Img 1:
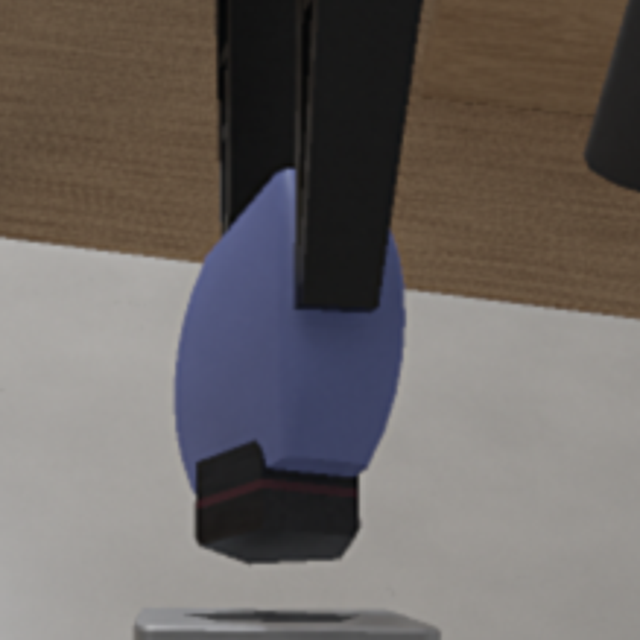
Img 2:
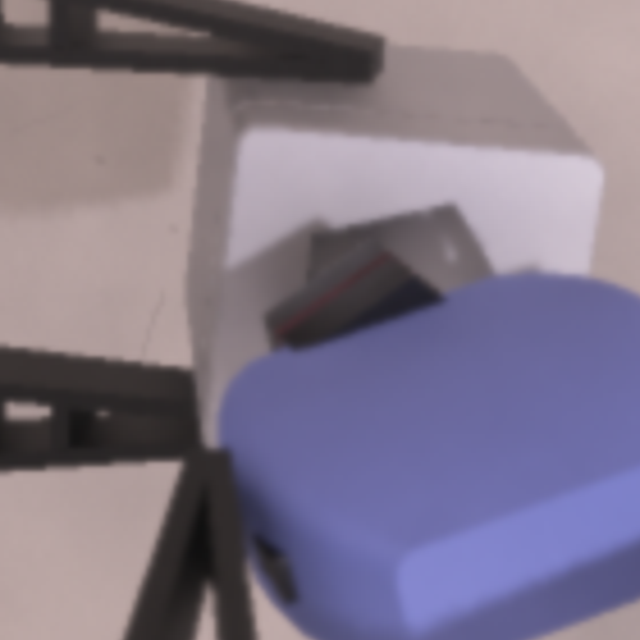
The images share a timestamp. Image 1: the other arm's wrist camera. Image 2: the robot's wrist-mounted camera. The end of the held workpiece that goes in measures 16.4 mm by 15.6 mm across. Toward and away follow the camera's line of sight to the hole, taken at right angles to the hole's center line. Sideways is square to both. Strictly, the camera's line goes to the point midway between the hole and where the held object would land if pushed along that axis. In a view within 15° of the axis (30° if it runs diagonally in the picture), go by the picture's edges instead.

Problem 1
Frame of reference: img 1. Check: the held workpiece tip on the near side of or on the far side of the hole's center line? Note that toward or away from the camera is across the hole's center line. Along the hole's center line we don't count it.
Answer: near side

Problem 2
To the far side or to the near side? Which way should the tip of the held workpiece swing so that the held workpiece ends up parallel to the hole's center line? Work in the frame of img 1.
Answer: far side

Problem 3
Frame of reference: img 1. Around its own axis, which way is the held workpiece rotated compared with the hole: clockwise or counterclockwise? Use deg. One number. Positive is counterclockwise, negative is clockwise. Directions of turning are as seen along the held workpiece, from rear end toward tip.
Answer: 20

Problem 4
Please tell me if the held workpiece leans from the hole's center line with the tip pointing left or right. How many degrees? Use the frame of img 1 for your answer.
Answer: right, 1 deg

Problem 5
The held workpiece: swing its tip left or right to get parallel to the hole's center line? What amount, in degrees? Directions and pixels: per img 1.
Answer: left, 1 deg
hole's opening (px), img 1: (273, 616)
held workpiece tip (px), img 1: (281, 547)
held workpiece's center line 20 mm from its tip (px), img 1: (279, 361)
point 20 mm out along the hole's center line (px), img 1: (274, 424)
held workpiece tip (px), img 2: (357, 341)
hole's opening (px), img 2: (401, 309)
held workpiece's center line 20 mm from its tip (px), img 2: (465, 450)
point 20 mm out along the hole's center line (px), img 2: (442, 405)
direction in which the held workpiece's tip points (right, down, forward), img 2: [-0.25, -0.28, 0.93]
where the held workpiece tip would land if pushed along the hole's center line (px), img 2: (345, 309)
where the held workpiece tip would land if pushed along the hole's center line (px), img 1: (280, 619)

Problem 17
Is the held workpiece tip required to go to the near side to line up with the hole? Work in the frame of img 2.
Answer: no

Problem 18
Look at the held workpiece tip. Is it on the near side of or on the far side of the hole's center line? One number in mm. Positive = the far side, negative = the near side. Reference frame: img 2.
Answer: -2
